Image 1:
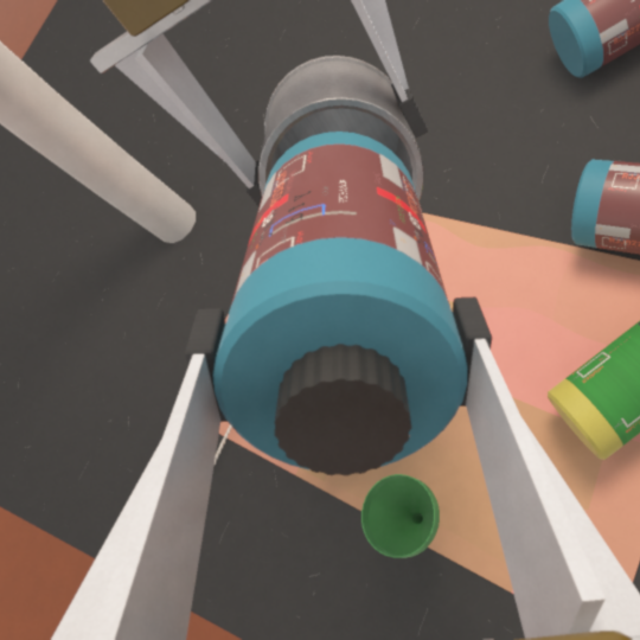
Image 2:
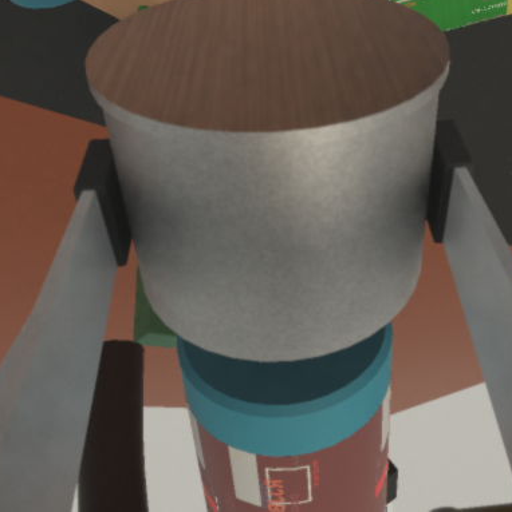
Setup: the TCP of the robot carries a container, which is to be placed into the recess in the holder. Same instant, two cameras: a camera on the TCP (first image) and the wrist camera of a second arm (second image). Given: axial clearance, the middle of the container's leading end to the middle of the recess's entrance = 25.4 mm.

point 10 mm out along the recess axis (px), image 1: (343, 192)
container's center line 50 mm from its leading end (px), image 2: (293, 436)
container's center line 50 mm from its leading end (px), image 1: (341, 267)
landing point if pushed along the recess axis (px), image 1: (339, 179)
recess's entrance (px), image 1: (342, 182)
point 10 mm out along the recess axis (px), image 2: (285, 277)
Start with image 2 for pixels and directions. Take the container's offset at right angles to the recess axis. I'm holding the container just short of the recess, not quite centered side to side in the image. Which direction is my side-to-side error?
Leftward.
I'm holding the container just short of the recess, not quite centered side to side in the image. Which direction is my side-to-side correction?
Rightward.
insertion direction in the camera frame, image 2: [0.00, -0.84, -0.54]
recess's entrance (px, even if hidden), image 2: (283, 249)
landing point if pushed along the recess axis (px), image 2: (281, 254)
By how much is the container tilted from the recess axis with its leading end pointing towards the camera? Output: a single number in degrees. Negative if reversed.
-4
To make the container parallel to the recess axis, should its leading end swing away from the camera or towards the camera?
towards
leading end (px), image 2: (285, 321)
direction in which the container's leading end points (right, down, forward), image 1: [-0.08, -0.57, 0.82]
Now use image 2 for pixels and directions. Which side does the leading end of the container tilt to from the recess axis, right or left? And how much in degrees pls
left, 1°
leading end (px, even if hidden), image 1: (341, 206)
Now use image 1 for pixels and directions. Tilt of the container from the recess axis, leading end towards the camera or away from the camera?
away
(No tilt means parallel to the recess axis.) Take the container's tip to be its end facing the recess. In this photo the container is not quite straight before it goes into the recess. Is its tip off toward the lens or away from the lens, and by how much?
Away from the lens, 4°
